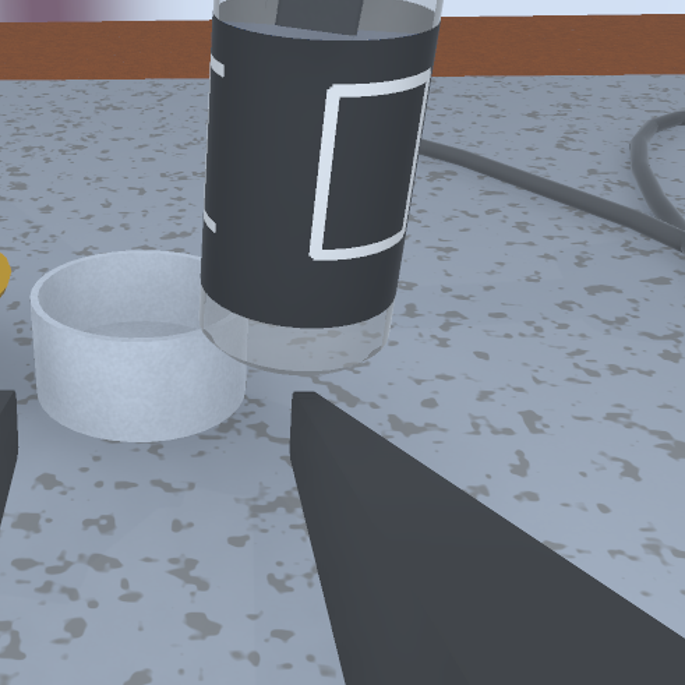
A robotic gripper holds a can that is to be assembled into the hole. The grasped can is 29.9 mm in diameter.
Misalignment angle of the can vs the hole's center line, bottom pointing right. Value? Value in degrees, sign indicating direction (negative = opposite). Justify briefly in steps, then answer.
Bottom at (291, 332)
30 mm back along its center line: (310, 151)
If it were straight, that would be at (304, 148)
The difference has a component of 5.5 px right
At about 7.0 px/mm, that's 5.5 / 7.0 = 0.8 mm
Its top leans asin(0.8 / 30) = 2° that way, so its bottom points left
Answer: -2
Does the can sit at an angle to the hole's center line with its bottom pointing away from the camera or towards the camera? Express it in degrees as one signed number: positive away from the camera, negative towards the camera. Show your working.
If it were straight, the can would be seen about 63° from end-on
It's seen about 61° from end-on
Its top leans 63 - 61 = 2° towards the camera, so its bottom points away from the camera
Answer: 2
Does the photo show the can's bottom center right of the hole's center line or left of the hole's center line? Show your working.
Bottom at (291, 332), hole at (139, 291)
Gap along the axis ≈ 3.7 mm
Pushed straight in, it lands at (290, 353)
Its miss has a component of 151.6 px right
Scale that way ≈ 5.8 px/mm
Offset = 151.6 / 5.8 = 26.1 mm
Answer: right
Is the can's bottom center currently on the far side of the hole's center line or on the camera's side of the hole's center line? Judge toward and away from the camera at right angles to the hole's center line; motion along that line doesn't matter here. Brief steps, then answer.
Bottom at (291, 332), hole at (139, 291)
Gap along the axis ≈ 3.7 mm
Pushed straight in, it lands at (290, 353)
Its miss has a component of 58.6 px towards the camera
Scale that way ≈ 2.55 px/mm
Offset = 58.6 / 2.55 = 23.0 mm
Answer: camera's side
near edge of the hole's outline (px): (131, 337)
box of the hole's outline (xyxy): [38, 253, 241, 337]
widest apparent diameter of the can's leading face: 163 px
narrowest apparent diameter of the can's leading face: 79 px
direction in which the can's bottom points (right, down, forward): [0.00, 0.85, 0.53]
